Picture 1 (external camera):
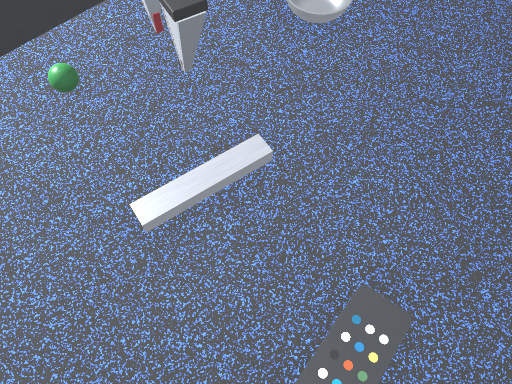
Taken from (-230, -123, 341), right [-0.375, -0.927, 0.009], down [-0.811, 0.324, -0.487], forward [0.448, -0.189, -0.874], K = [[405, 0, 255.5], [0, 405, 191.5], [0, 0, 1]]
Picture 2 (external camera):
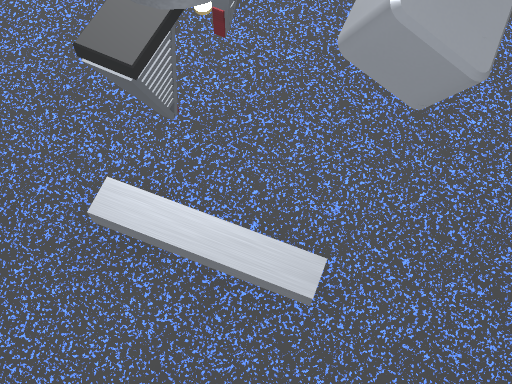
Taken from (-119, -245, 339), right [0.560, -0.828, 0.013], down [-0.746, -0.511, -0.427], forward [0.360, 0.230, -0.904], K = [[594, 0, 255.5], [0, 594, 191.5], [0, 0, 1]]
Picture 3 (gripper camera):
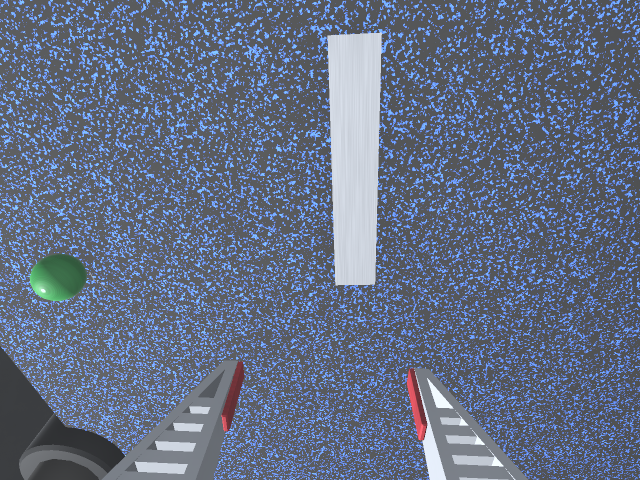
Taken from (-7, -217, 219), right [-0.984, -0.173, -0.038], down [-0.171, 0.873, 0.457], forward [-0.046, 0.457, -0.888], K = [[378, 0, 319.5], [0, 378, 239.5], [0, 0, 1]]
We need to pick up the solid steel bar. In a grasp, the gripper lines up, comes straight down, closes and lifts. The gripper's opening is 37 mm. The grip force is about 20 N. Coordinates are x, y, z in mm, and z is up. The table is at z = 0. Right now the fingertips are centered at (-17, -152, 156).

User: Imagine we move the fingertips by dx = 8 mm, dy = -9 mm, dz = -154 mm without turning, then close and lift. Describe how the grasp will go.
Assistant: A finger hits the solid steel bar on the way in.
